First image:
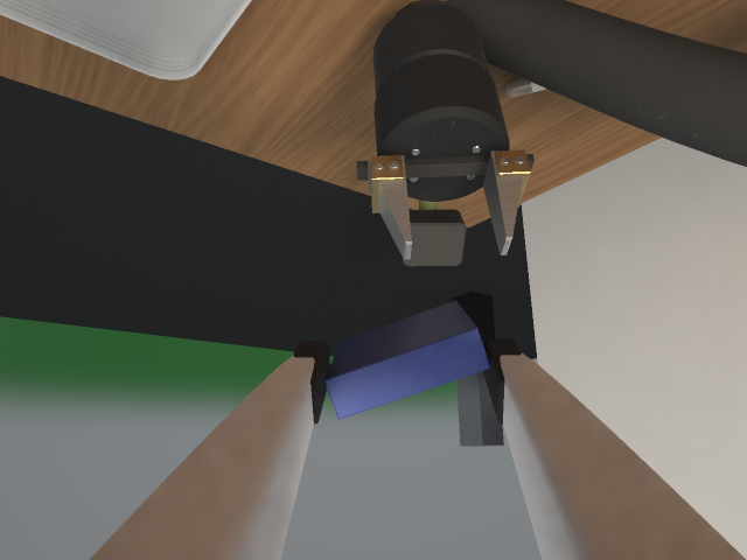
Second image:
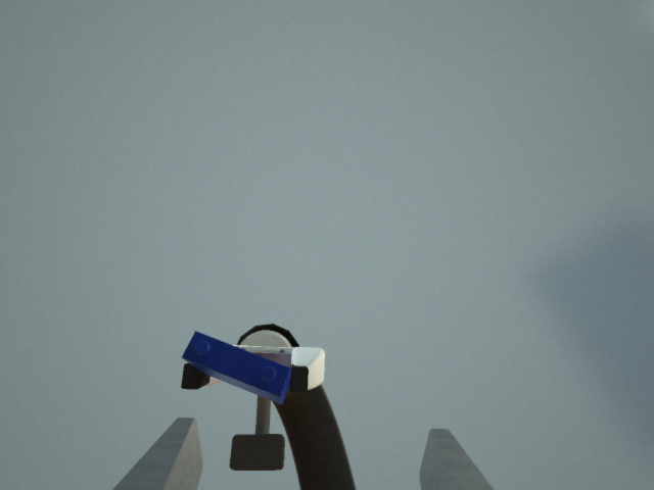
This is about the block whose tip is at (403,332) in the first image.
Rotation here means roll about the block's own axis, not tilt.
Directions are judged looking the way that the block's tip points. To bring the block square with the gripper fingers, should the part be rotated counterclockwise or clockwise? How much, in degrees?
Clockwise, 19°
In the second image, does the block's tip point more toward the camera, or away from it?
Toward
